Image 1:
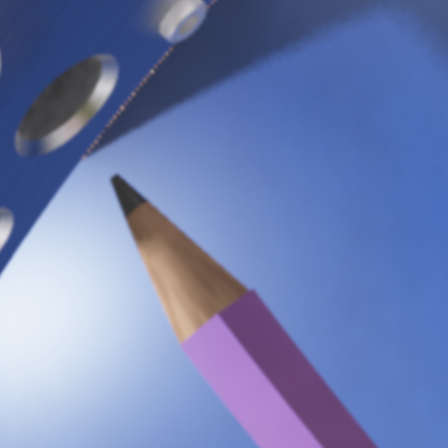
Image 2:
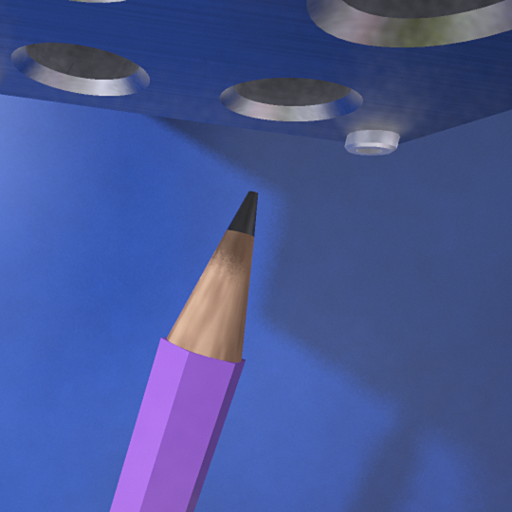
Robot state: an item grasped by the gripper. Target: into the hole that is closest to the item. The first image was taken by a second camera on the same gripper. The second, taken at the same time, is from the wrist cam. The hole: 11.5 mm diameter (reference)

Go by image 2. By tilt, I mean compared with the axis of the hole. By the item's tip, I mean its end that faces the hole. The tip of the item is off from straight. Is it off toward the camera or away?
away
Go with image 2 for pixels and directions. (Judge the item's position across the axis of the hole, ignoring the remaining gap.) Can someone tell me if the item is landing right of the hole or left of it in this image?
It's landing left of it.
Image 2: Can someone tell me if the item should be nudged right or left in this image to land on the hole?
It should be nudged right.
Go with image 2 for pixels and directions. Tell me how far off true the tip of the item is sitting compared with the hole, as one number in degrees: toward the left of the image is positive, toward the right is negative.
-7°
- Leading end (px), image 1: (113, 176)
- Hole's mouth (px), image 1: (67, 107)
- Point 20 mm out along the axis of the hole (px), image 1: (192, 238)
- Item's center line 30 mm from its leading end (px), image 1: (286, 409)
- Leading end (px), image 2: (253, 192)
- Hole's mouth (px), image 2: (287, 102)
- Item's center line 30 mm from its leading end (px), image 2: (175, 437)
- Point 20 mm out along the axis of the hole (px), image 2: (249, 292)
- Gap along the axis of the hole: 9.1 mm
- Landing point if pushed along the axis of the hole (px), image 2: (270, 101)
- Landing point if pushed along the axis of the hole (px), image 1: (61, 119)
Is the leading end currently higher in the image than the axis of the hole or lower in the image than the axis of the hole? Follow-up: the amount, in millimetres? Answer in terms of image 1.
Lower, 1.4 mm
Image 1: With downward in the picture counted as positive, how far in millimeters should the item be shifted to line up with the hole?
-1.4 mm
